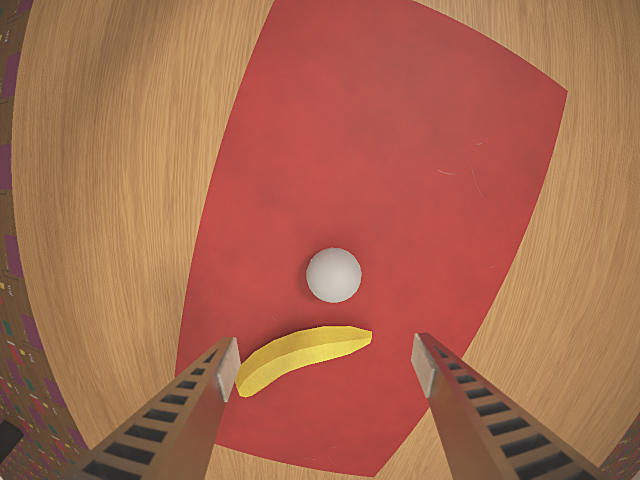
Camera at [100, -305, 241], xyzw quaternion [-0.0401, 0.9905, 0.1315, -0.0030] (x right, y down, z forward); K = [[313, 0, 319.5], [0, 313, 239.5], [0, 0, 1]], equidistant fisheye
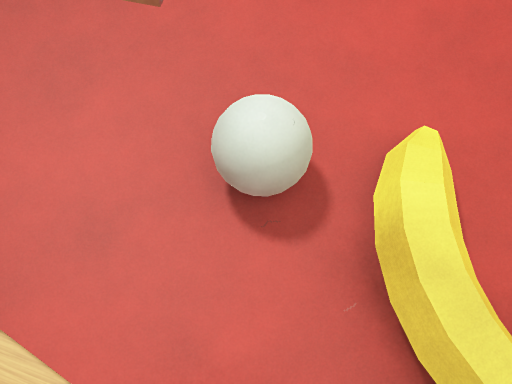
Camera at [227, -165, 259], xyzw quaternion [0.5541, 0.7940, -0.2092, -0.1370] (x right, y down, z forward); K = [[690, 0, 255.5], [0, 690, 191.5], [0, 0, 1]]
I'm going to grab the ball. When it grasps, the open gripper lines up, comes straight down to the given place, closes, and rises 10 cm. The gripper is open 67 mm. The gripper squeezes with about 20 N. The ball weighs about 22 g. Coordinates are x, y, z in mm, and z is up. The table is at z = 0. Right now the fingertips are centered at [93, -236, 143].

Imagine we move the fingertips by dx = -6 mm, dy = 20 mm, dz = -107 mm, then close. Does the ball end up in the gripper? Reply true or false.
false

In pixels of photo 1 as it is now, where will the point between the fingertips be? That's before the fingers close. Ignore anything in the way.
[329, 287]

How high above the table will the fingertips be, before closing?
37 mm

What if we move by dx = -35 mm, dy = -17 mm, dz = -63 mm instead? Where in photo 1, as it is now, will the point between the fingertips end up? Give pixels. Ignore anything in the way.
[390, 261]

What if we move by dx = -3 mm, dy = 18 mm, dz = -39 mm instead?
[326, 336]

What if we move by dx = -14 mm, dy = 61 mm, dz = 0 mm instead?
[343, 449]

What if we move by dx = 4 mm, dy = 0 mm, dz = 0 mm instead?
[315, 351]

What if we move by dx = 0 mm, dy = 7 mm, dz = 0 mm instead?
[324, 366]

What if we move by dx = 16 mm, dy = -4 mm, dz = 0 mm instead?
[284, 339]

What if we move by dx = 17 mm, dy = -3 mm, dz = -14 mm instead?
[285, 323]

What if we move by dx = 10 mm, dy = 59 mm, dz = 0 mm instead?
[293, 444]
